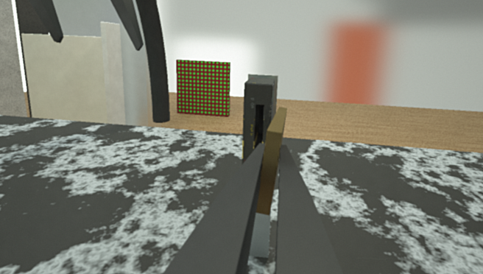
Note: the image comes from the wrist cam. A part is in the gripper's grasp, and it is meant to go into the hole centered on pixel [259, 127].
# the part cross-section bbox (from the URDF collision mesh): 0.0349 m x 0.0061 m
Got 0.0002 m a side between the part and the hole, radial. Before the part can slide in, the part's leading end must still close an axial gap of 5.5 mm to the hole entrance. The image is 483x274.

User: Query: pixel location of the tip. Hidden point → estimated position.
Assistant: (279, 130)

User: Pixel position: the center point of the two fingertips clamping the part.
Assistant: (272, 149)

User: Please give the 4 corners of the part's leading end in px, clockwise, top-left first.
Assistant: (279, 106), (287, 108), (280, 153), (272, 152)

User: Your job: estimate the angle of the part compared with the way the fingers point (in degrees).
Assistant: 7°

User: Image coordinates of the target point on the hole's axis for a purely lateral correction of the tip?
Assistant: (258, 129)

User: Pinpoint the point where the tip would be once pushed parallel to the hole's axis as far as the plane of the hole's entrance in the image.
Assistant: (279, 128)

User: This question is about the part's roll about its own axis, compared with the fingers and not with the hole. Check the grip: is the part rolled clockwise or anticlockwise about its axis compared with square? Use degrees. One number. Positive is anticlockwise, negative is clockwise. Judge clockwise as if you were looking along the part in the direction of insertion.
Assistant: -5

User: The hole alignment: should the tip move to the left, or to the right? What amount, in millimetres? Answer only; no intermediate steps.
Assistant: left, 16.1 mm

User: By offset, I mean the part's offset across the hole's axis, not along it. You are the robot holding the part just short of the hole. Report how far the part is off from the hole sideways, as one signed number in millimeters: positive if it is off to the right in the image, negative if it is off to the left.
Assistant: +16.1 mm

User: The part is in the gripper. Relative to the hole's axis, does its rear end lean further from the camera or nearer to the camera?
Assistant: nearer

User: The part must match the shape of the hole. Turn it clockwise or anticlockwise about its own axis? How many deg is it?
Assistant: anticlockwise, 5°

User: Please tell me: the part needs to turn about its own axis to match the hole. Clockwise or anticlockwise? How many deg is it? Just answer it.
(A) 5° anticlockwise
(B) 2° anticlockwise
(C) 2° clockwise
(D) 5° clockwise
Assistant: A
